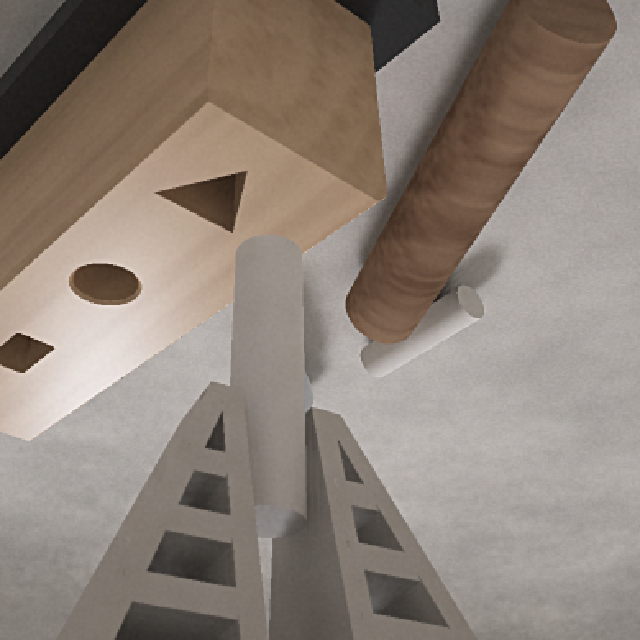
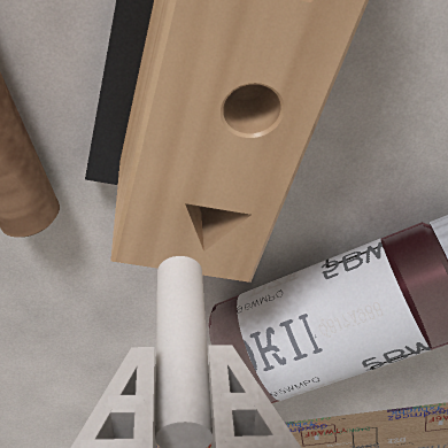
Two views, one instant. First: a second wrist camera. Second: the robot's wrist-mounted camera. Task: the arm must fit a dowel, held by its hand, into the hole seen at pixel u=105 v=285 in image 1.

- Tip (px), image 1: [268, 255]
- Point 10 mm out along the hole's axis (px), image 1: [97, 333]
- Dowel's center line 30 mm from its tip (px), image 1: [266, 446]
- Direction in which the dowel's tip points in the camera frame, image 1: [0.03, -0.73, 0.69]
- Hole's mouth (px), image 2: [252, 111]
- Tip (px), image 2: [179, 272]
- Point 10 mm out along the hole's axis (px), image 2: [257, 138]
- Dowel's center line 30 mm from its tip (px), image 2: [182, 390]
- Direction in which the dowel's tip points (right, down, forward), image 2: [-0.01, -0.60, 0.80]
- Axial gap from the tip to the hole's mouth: 11.0 mm
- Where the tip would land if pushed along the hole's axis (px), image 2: [178, 238]
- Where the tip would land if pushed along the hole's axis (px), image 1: [269, 198]
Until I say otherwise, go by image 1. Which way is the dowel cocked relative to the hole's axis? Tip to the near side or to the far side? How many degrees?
0°
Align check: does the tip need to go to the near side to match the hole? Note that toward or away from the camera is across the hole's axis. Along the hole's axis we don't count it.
No
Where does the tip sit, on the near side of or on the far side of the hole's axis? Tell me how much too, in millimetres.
Near side, 27.5 mm
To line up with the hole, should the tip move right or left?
Left
